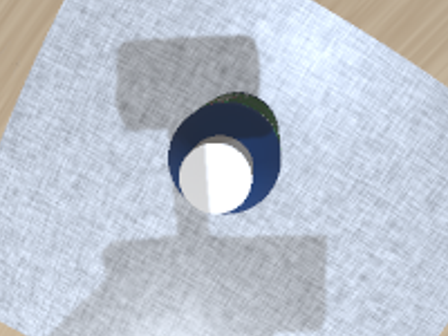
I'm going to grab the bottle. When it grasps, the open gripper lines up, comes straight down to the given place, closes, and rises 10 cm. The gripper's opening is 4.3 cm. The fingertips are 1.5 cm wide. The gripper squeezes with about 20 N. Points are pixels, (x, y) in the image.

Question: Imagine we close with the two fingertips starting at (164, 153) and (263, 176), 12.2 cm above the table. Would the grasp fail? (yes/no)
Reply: no
